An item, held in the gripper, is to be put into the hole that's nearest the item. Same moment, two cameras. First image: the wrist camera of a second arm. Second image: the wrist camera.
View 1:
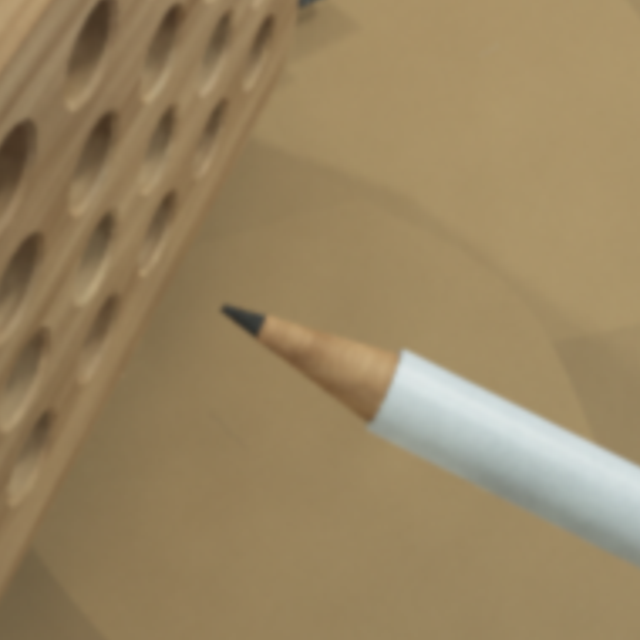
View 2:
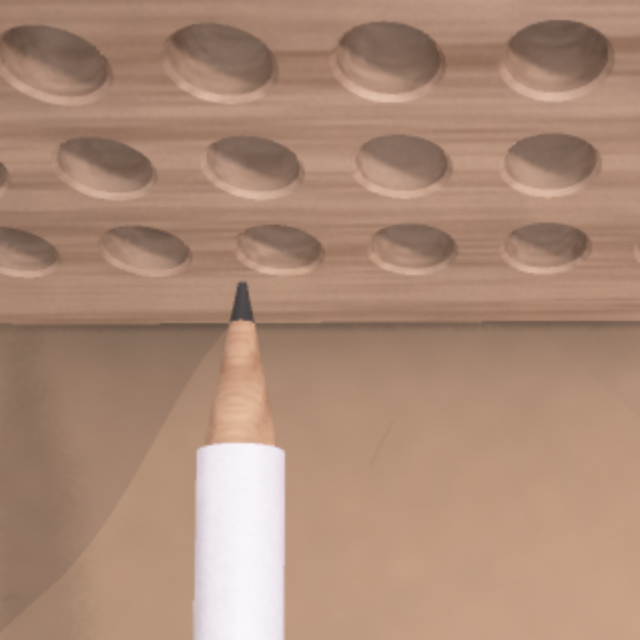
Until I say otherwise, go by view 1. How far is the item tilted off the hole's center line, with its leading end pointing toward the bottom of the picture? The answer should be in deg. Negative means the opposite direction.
-5
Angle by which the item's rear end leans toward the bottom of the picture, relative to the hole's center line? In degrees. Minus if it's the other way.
5
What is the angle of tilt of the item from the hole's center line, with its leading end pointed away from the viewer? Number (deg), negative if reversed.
-11
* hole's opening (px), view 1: [97, 257]
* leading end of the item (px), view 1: [221, 307]
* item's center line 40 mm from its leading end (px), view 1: [549, 472]
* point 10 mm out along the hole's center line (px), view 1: [174, 288]
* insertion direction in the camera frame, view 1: [-0.89, -0.31, 0.32]
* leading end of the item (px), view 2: [242, 282]
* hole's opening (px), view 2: [252, 168]
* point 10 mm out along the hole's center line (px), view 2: [246, 239]
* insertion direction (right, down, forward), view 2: [0.00, -0.93, 0.38]
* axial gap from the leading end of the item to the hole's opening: 16.0 mm
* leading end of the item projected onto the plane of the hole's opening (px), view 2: [252, 168]
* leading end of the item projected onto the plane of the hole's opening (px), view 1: [97, 257]
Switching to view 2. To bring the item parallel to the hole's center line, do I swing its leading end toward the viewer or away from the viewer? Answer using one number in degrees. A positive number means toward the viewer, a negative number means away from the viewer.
-11
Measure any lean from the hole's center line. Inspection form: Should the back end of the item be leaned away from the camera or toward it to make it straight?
The back end should be leaned 11° toward the camera.
